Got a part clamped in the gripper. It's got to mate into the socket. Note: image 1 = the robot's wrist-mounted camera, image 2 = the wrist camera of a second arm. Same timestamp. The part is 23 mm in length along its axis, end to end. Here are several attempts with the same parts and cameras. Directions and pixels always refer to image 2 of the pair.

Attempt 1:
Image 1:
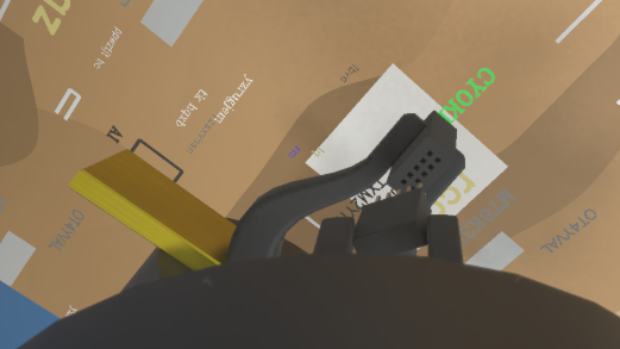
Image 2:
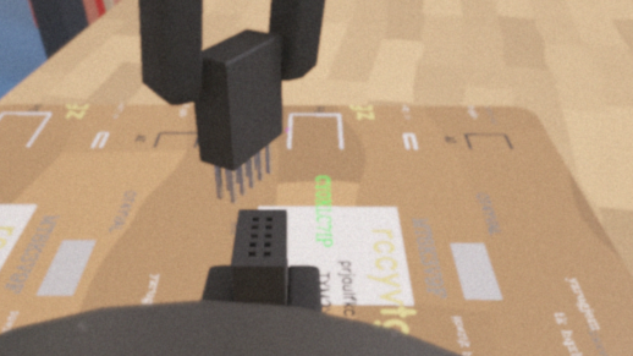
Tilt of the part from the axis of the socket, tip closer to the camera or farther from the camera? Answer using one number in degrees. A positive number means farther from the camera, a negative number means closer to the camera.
0
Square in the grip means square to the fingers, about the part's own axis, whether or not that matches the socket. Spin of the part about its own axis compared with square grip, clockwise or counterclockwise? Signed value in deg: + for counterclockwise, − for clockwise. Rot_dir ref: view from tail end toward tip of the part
+19
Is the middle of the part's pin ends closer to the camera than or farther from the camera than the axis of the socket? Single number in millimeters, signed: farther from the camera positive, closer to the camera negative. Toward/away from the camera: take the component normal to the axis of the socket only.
-2.9
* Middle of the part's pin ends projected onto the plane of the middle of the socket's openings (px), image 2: [249, 246]
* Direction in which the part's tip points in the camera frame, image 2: [0.00, 0.81, 0.58]

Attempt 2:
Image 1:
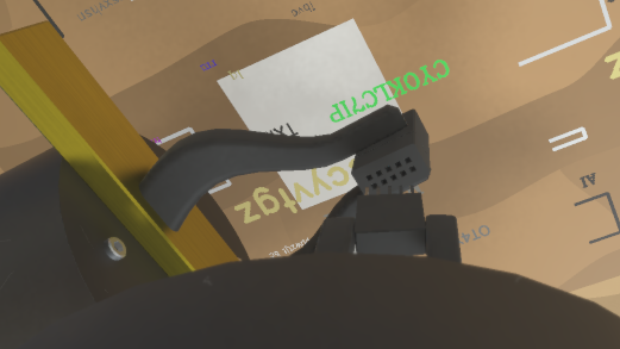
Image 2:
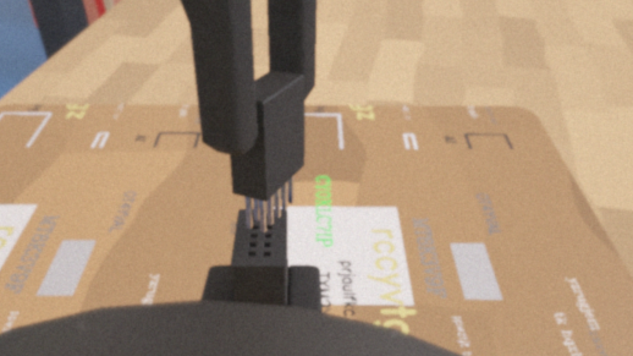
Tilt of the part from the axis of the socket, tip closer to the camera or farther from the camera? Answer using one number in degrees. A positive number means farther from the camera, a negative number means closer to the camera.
-4
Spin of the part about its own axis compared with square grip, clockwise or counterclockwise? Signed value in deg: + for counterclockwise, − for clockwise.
0
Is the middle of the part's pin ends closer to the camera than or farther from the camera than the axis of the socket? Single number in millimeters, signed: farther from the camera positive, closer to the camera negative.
-1.2
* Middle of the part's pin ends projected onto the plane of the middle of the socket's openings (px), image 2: [271, 239]
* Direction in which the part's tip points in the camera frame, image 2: [0.00, 0.85, 0.53]

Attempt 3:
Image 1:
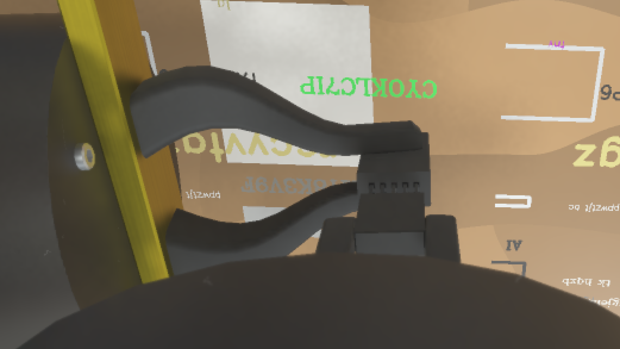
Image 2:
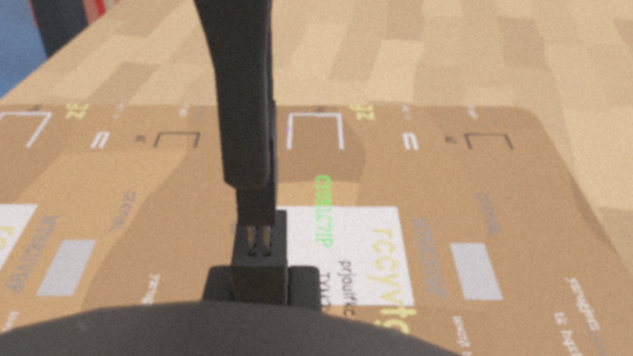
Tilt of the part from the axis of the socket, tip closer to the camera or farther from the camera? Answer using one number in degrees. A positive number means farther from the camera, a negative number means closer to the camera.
0
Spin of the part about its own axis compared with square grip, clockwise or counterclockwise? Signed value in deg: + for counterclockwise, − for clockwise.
0
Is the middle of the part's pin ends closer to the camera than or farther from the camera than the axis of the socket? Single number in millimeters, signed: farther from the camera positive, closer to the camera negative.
0.0
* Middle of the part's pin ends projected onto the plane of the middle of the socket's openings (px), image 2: [260, 235]
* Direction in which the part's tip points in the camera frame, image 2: [0.00, 0.81, 0.58]

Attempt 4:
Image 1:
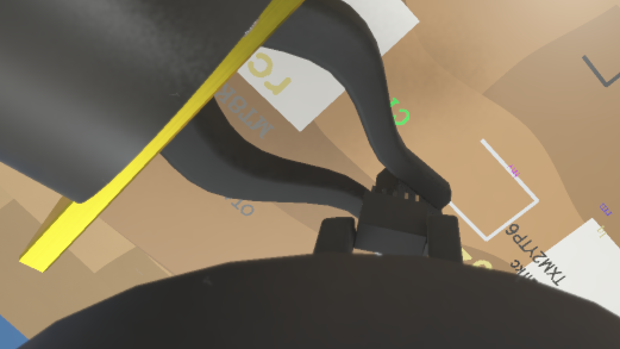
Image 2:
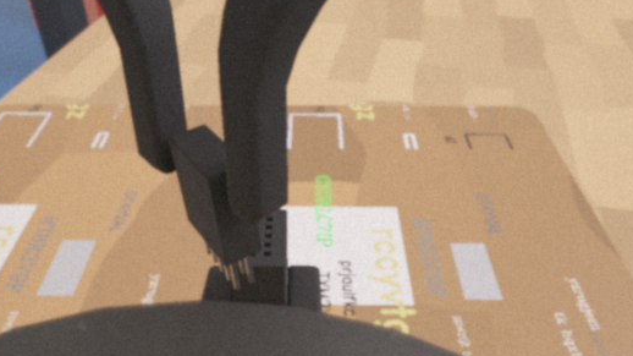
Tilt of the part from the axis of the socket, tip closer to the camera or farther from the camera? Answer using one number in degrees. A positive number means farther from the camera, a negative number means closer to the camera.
+3
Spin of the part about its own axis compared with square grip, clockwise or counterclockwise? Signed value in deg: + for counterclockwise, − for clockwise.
-15
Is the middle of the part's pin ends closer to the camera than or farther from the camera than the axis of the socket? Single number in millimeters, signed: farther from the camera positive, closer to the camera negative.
-8.5
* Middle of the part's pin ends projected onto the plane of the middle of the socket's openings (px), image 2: [230, 268]
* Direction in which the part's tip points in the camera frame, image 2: [0.07, 0.77, 0.63]

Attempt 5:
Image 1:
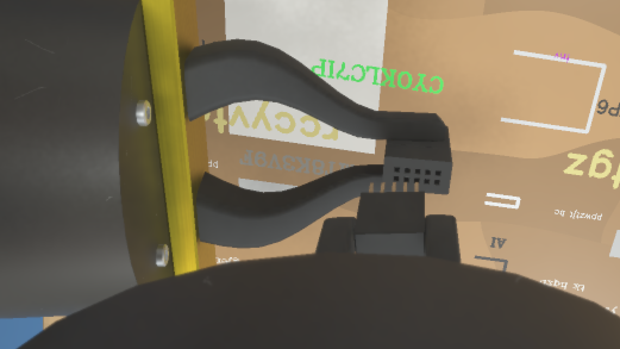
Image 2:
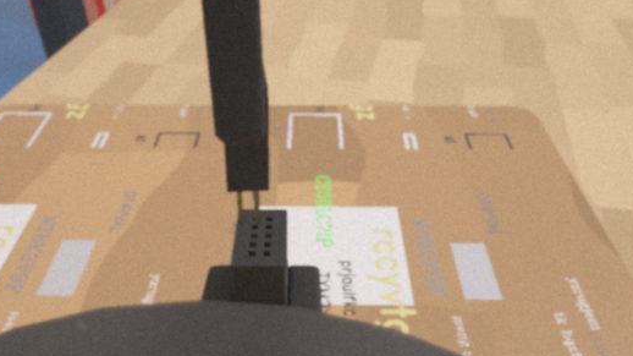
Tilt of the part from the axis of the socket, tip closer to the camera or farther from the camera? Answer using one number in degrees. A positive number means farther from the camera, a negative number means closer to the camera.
0
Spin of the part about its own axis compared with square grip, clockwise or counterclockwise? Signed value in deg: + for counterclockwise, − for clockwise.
0
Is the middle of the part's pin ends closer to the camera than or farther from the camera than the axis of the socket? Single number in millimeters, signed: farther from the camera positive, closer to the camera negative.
-5.1
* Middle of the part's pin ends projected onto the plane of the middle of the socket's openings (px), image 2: [250, 254]
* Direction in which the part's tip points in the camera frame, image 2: [-0.02, 0.81, 0.58]

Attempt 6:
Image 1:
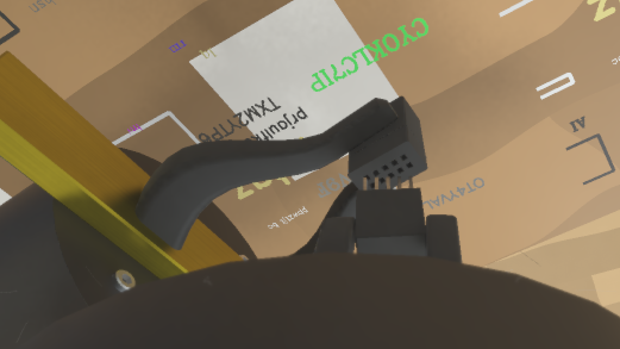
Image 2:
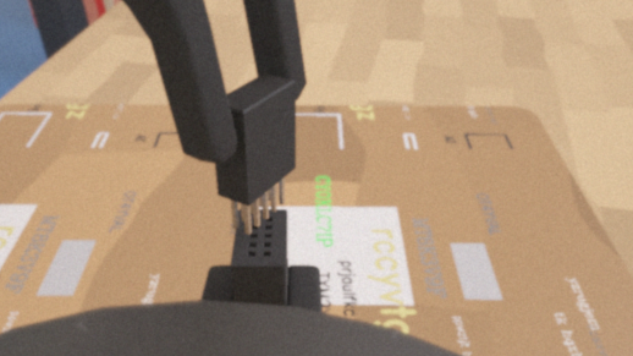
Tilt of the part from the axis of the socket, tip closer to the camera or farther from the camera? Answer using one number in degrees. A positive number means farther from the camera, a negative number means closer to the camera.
0
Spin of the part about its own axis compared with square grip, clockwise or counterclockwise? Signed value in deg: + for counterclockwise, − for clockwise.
-2
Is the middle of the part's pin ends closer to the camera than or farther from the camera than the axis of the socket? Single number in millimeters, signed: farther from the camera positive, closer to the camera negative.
-0.2
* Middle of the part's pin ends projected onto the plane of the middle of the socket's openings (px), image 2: [260, 236]
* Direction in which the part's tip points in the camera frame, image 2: [0.00, 0.81, 0.58]
